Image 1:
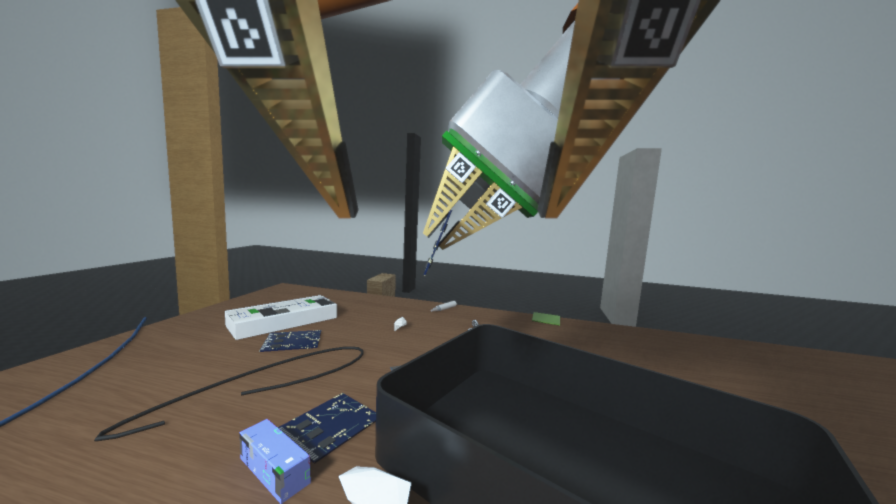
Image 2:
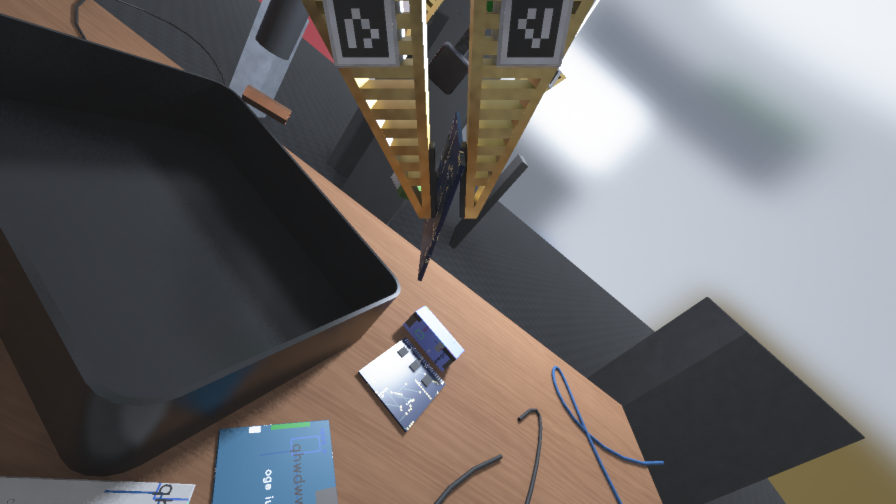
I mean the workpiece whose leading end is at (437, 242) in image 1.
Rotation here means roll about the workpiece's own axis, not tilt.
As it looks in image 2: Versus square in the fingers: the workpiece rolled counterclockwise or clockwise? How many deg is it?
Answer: 18 degrees clockwise
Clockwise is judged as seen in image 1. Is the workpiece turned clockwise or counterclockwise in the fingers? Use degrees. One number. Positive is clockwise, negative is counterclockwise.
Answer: -18
